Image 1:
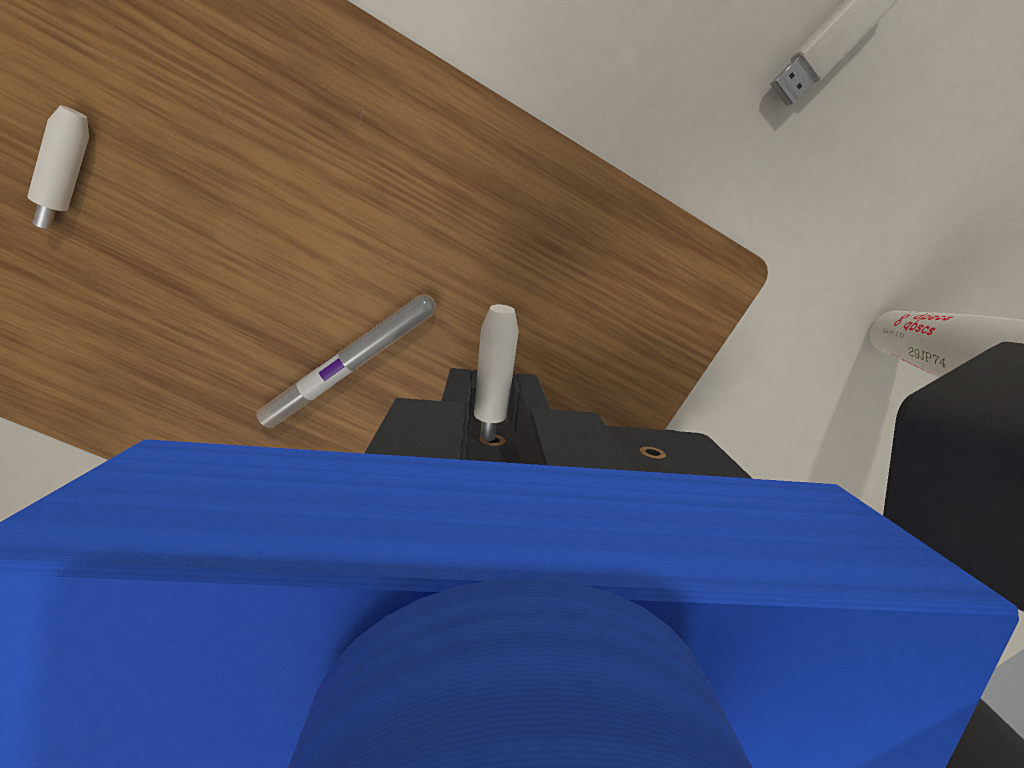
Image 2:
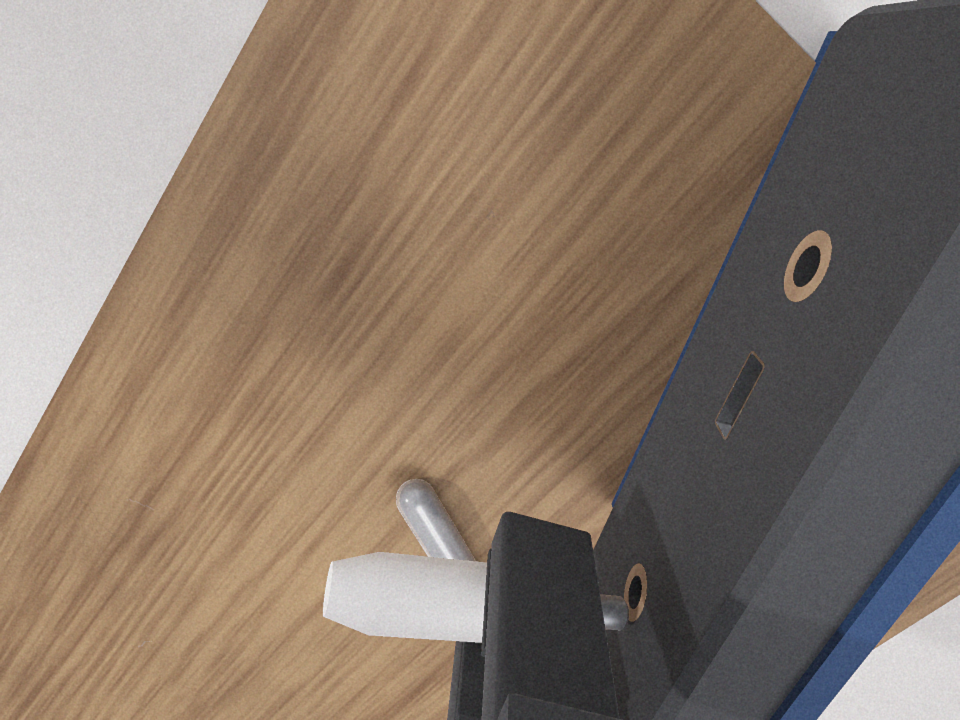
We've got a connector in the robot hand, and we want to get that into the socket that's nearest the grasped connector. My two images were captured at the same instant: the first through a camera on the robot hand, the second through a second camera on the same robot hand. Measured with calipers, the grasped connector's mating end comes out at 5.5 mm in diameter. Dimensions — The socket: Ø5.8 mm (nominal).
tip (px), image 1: [487, 438]
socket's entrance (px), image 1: [492, 439]
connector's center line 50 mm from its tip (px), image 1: [502, 309]
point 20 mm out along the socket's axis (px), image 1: [497, 389]
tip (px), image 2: [623, 613]
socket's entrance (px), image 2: [635, 592]
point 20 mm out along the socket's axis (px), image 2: [526, 566]
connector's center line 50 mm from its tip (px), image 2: [329, 588]
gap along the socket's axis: 2.0 mm
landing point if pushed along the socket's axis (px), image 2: [634, 615]
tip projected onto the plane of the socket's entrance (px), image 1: [486, 443]
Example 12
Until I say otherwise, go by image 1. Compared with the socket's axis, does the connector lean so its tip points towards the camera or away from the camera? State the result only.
away
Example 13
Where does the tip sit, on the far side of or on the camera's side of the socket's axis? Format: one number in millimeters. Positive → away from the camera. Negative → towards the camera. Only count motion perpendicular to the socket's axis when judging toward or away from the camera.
-3.5
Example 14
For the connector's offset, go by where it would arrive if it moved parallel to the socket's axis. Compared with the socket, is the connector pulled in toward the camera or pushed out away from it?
Pulled in
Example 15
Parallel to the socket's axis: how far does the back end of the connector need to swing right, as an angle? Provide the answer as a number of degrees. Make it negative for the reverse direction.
-1
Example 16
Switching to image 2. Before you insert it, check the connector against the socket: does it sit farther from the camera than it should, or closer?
Closer
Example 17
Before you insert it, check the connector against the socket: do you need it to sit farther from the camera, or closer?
Farther
